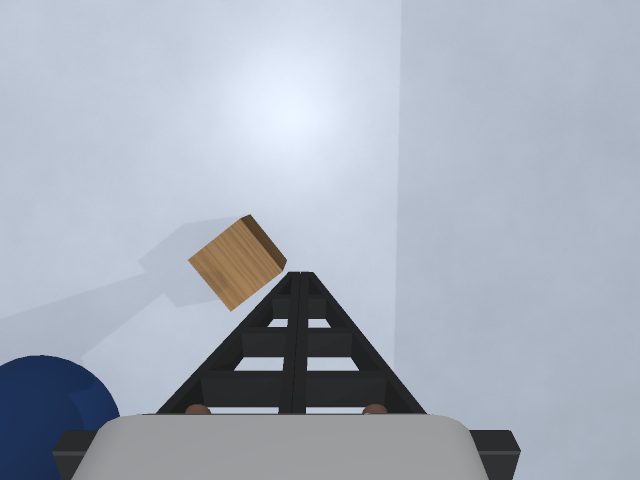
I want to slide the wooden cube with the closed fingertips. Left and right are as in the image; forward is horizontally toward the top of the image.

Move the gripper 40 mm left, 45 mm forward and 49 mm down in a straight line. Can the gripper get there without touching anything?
Yes.
